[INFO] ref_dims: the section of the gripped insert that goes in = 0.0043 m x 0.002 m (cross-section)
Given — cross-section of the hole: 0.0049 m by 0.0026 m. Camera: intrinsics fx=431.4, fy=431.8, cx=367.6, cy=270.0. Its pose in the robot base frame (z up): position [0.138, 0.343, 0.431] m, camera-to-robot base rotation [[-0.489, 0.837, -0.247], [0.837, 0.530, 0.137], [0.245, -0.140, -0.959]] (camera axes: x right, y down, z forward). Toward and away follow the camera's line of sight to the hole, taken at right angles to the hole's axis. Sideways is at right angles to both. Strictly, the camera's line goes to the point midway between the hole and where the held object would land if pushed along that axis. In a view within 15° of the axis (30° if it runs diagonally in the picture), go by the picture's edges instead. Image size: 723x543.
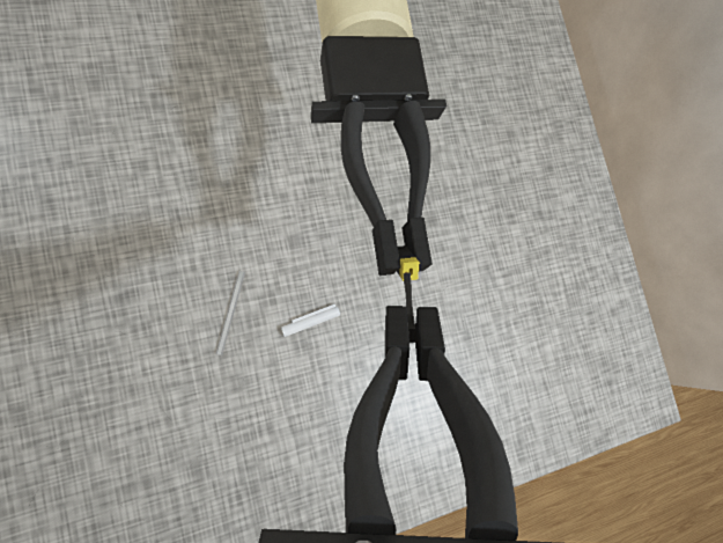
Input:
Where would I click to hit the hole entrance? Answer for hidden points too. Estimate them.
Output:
(410, 271)

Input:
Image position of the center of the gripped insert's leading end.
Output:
(406, 274)

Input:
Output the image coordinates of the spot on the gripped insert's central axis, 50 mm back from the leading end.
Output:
(411, 328)

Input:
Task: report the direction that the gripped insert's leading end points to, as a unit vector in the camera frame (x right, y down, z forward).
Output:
[0.04, -0.48, 0.87]

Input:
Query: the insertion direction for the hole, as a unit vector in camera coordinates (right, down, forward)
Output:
[-0.24, -0.45, 0.86]

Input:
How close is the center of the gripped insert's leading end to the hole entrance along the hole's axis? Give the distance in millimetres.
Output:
4 mm

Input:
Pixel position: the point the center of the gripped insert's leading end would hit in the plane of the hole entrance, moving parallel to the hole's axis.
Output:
(404, 271)

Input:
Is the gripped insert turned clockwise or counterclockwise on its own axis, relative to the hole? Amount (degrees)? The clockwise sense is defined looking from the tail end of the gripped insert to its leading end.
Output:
Unclear from this view: somewhere between 19° clockwise and 25° counterclockwise. I'd look again from closer, or from another side.

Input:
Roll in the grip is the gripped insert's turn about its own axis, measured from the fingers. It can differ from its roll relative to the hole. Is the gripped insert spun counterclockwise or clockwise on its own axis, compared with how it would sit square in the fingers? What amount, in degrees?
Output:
Hard to tell from this view: somewhere between 9° clockwise and 34° counterclockwise. I'd look again from closer, or from another side.

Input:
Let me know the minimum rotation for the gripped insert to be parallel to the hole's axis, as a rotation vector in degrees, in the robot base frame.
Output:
[-9, -9, 9]

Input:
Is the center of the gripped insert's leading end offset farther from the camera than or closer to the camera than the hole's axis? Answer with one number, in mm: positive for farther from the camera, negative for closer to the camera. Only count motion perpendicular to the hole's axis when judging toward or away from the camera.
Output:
-2

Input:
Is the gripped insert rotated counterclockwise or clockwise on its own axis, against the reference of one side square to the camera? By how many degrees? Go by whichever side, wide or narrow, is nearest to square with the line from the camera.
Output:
Can't tell exactly from this view: probably between 35° clockwise and 8° counterclockwise. I'd look again from closer, or from another side.

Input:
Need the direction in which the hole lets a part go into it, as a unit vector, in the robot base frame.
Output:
[-0.47, -0.32, -0.82]

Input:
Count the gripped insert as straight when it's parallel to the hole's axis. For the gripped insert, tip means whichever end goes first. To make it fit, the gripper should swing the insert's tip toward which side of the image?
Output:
Left

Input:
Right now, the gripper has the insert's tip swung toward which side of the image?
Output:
Right
